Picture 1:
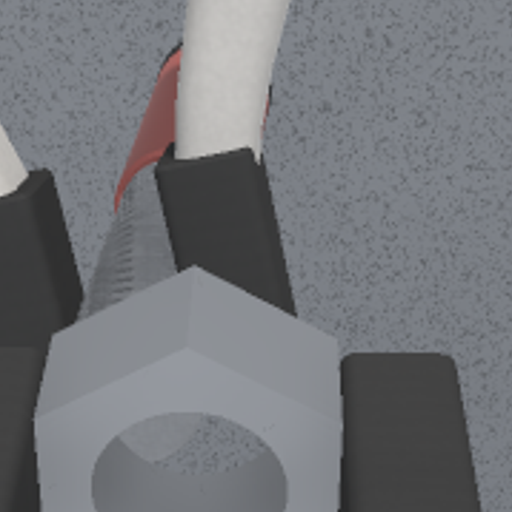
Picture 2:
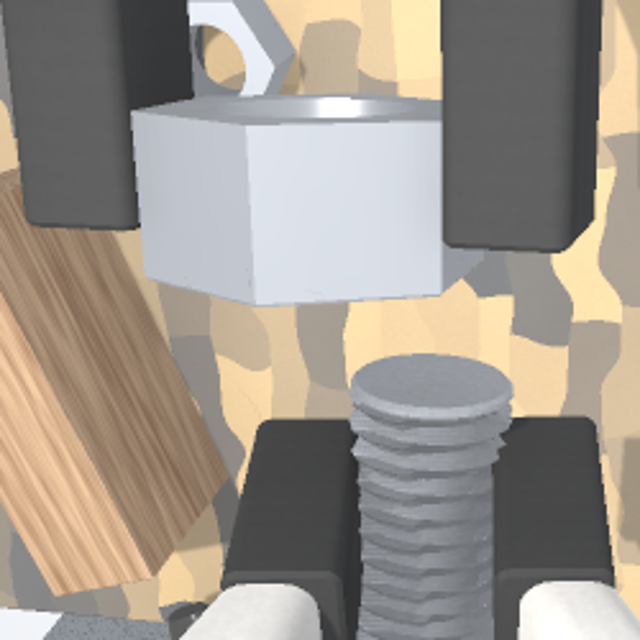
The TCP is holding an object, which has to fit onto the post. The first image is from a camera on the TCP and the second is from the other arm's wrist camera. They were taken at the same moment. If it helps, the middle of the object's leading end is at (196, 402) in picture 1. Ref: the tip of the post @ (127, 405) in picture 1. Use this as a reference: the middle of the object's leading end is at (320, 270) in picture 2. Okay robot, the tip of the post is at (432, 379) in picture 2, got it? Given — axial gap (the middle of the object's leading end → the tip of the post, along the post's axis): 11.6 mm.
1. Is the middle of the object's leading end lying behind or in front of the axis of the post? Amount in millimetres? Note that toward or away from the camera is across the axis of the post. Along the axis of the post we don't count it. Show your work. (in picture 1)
Picture 1: leading end at (196, 402), post at (127, 405)
Picture 2: leading end at (320, 270), post at (432, 379)
Let g be the gap along the axis, d the offset away from picture 1's camera, and s the offset to the right in picture 1
s ≈ 6.4 mm
In picture 1 it looks -2.0 mm out along the axis: 0.53 g + 0.85 d - 0.03 s = -2.0
In picture 2 it looks 9.0 mm out along the axis: 0.94 g + 0.31 d + 0.16 s = 9.0
Solving: g = 11.6 mm, d = -9.3 mm
=> 9.3 mm in front

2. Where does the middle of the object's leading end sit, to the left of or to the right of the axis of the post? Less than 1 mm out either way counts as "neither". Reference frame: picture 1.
right

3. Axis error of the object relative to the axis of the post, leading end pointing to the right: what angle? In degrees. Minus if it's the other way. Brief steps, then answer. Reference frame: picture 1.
Leading end at (196, 402)
10 mm back along its center line: (191, 467)
If it were straight, that would be at (184, 460)
The difference has a component of 8.1 px to the right
At about 11.43 px/mm, that's 8.1 / 11.43 = 0.7 mm
Its back end leans asin(0.7 / 10) = 4° that way, so its leading end points to the left
=> -4

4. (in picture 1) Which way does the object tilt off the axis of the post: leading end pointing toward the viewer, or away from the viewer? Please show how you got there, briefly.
Leading end at (196, 402)
10 mm back along its center line: (191, 467)
If it were straight, that would be at (184, 460)
The difference has a component of 4.7 px away from the viewer
At about 9.45 px/mm, that's 4.7 / 9.45 = 0.5 mm
Its back end leans asin(0.5 / 10) = 3° that way, so its leading end points toward the viewer
=> toward
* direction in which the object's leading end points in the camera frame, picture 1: [0.01, -0.59, 0.81]
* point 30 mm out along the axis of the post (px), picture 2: (444, 46)
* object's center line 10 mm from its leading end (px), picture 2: (315, 152)
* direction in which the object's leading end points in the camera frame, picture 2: [-0.01, 0.93, 0.36]
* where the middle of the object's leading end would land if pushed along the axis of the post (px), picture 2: (320, 396)
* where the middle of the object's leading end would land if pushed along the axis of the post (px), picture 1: (208, 342)

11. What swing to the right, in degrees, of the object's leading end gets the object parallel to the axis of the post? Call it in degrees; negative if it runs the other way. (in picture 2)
-2

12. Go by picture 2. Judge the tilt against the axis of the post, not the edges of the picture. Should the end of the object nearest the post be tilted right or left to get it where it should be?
left

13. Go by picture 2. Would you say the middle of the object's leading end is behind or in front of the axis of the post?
in front

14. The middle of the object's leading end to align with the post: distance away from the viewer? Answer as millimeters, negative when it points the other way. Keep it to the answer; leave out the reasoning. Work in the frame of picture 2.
5.1

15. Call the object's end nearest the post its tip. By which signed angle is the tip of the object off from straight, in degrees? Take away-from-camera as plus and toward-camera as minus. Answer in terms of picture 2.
-4°

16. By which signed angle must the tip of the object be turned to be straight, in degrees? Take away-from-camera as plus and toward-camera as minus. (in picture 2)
+4°
